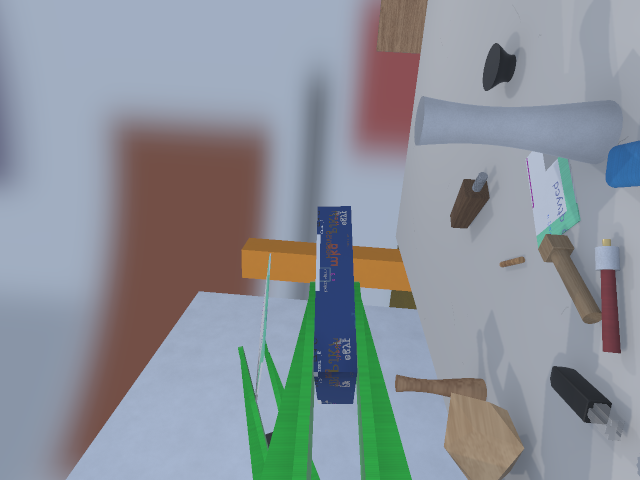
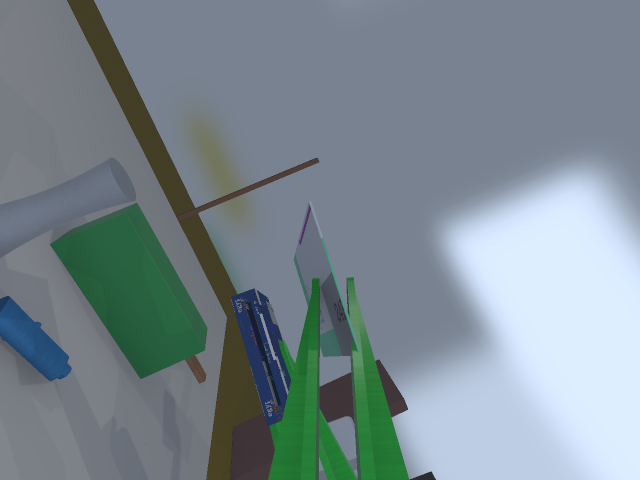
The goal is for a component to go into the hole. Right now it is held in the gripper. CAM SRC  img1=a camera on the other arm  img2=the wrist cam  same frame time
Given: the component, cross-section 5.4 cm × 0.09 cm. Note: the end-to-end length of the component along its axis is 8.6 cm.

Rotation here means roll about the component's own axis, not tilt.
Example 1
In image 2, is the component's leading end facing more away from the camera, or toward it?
Away
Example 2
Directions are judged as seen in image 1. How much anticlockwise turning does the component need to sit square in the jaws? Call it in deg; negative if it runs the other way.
17
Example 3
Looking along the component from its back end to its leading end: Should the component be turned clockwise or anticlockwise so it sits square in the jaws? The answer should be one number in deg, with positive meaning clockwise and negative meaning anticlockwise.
17
